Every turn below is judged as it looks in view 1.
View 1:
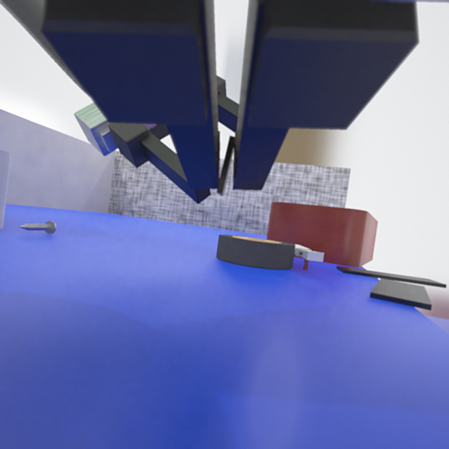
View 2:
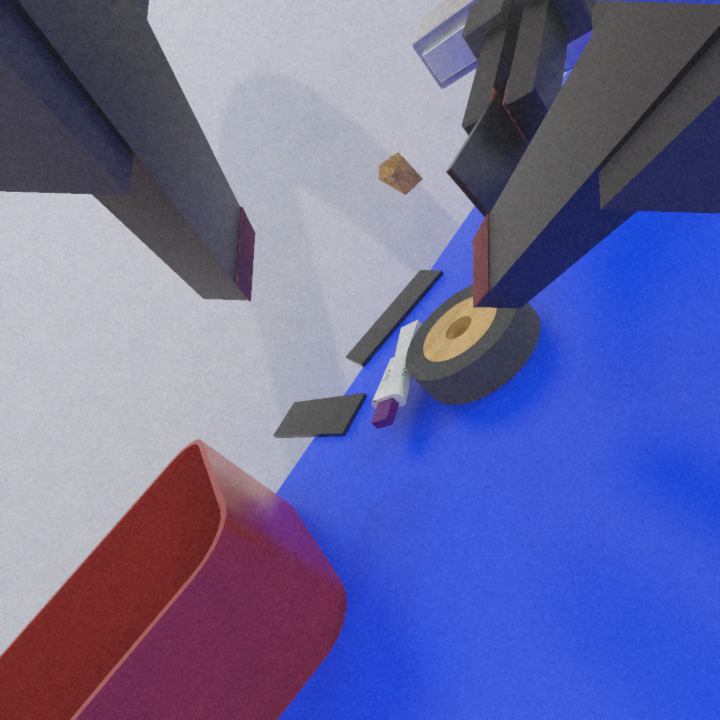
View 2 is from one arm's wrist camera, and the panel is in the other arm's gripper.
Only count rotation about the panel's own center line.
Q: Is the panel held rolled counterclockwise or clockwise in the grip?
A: clockwise
